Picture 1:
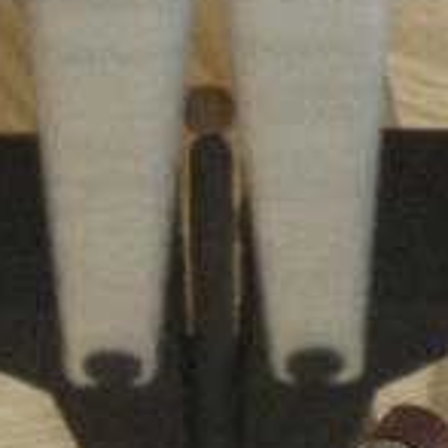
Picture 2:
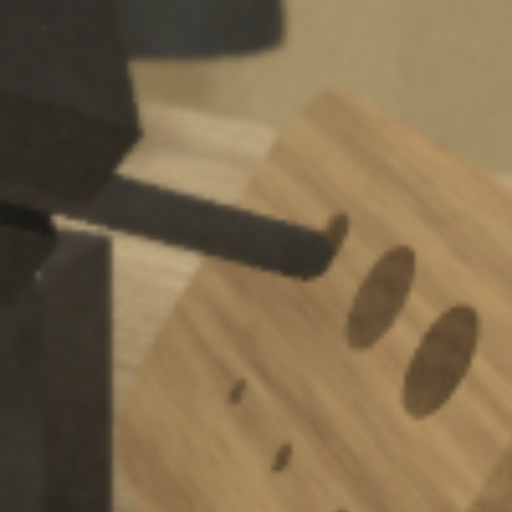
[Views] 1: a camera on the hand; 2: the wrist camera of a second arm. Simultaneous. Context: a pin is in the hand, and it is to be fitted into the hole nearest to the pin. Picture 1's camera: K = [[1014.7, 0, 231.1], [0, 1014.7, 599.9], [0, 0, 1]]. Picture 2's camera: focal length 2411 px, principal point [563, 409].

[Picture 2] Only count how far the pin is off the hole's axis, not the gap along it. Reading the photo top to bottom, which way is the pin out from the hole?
Toward the bottom
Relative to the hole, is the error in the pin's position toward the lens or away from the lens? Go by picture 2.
Toward the lens
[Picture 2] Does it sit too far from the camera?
No.
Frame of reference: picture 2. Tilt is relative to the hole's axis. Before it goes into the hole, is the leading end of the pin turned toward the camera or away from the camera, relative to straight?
away
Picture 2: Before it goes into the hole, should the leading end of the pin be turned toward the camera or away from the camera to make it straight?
toward
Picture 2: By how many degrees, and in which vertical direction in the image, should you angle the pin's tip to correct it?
11.0° down
